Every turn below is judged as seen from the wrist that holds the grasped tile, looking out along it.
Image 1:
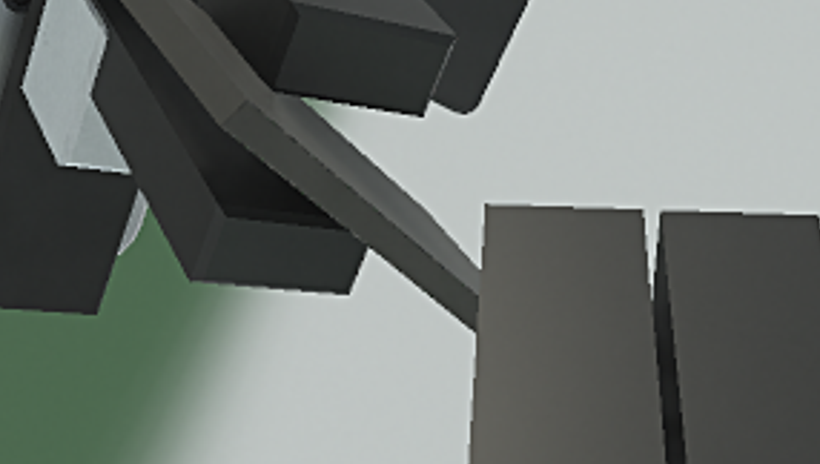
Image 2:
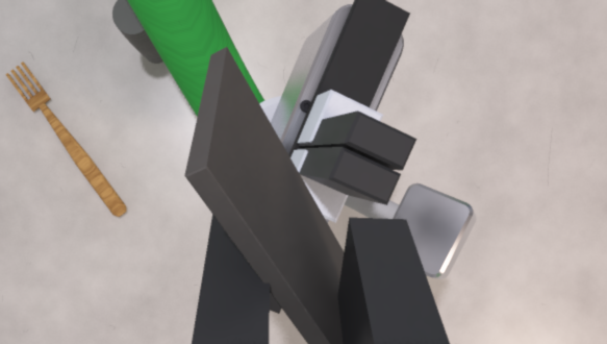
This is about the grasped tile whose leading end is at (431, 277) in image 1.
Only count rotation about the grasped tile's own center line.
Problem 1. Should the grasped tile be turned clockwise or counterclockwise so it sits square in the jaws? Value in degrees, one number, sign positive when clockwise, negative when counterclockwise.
29
